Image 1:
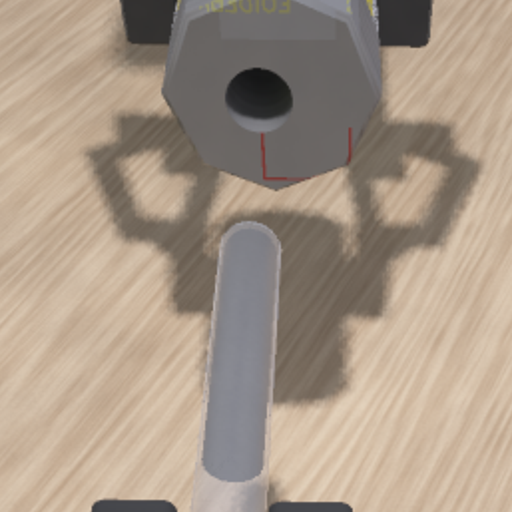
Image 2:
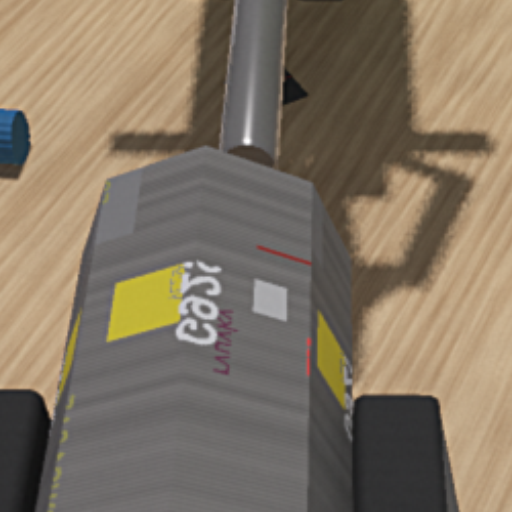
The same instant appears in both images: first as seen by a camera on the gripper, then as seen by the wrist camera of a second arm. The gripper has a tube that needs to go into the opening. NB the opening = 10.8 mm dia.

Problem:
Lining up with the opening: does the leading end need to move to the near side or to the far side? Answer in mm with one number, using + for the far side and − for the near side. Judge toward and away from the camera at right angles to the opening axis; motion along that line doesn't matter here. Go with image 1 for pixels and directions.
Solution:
-7.4
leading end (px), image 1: (251,245)
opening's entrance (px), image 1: (259,101)
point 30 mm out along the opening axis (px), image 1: (250,219)
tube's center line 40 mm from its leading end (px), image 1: (234,444)
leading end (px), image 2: (247,167)
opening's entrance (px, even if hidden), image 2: (232,254)
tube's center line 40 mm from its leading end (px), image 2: (260,13)
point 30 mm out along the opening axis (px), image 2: (243,110)
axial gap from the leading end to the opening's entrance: 26.2 mm
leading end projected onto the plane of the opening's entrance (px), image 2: (239,294)
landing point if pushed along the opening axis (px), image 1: (258,143)
